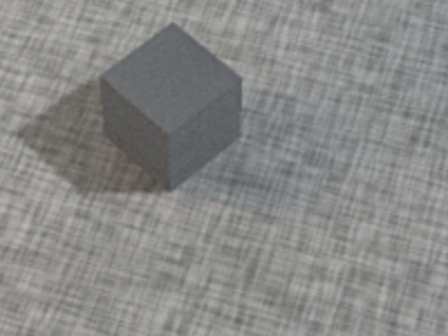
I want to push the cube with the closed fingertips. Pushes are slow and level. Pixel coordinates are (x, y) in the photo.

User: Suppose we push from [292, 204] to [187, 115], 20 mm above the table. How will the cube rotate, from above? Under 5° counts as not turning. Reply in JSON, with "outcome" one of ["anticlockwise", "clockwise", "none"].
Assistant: {"outcome": "none"}
